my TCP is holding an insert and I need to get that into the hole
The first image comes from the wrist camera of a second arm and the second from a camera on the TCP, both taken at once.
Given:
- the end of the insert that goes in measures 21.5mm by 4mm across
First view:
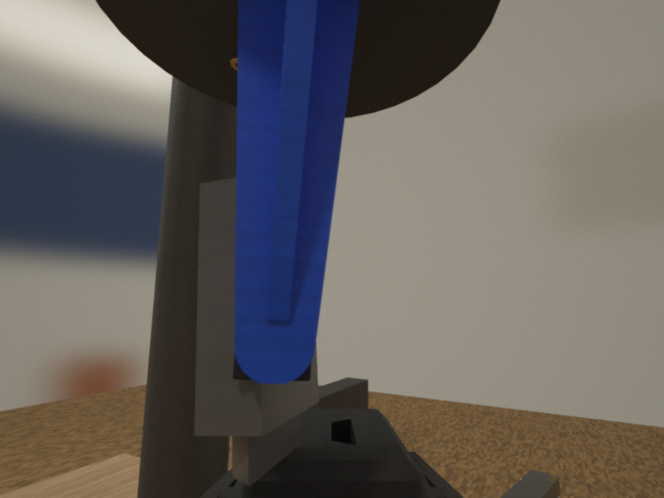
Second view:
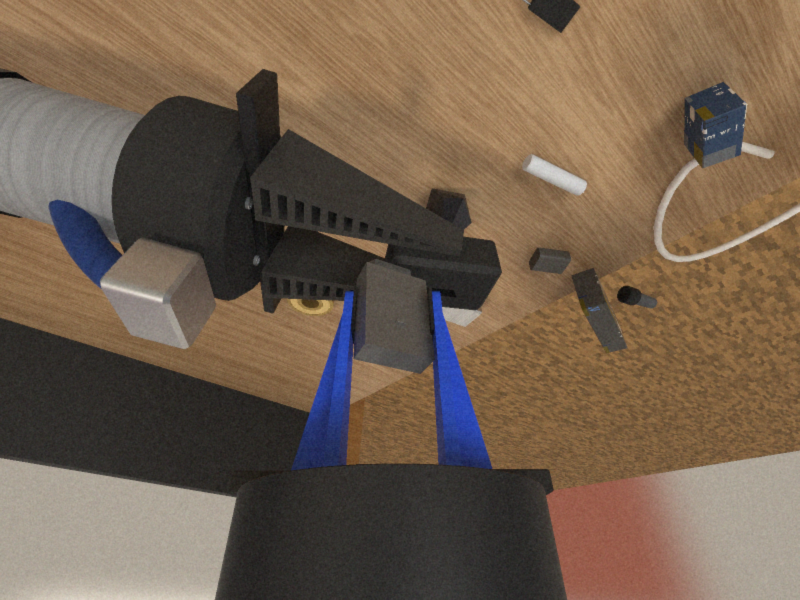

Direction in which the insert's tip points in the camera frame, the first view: [0.05, 0.97, -0.22]
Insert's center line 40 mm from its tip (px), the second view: (394, 348)
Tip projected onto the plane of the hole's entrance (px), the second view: (391, 266)
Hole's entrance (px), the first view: (342, 430)
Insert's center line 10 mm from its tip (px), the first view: (266, 397)
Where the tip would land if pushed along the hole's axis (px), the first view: (267, 464)
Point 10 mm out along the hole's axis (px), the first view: (342, 382)

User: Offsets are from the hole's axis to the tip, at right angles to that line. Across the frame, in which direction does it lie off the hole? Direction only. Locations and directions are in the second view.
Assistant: left

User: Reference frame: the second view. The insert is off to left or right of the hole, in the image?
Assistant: Left
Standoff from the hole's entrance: 0 mm
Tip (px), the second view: (391, 267)
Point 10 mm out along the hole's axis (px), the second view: (436, 309)

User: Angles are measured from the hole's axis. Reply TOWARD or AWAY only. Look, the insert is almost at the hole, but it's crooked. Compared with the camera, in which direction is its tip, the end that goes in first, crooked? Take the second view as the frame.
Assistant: AWAY

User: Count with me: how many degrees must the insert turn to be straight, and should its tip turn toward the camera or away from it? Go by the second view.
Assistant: 3 degrees, toward the camera.
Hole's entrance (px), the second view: (434, 291)

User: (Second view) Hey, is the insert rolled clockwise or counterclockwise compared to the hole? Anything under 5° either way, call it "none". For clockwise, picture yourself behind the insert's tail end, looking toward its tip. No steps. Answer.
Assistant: Clockwise
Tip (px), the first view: (267, 462)

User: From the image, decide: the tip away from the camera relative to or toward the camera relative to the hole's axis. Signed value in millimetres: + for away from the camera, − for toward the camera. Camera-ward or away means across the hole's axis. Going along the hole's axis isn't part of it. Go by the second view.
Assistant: -18

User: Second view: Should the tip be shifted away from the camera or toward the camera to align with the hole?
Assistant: Away

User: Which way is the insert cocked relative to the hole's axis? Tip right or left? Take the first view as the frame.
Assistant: Right

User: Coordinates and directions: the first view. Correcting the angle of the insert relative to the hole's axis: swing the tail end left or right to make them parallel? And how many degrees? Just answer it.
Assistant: Right, 3°
